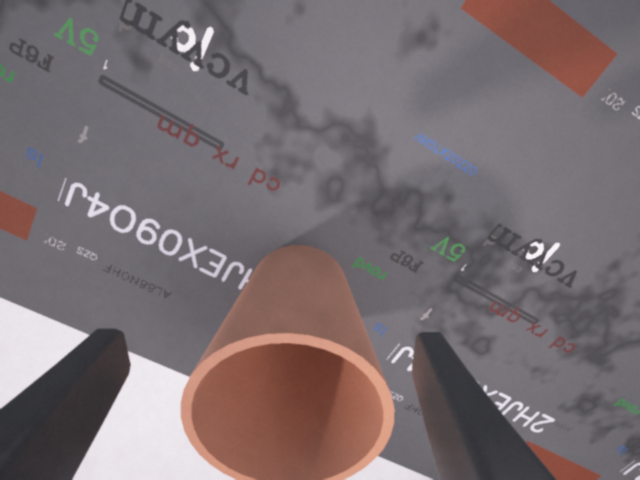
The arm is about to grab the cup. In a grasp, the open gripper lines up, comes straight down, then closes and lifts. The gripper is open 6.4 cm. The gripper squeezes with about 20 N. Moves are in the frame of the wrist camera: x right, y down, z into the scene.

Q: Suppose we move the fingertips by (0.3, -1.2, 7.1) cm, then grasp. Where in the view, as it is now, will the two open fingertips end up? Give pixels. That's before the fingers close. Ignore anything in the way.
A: (220, 270) and (379, 272)

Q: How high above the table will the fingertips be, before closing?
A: 3.7 cm

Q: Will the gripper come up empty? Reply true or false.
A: true
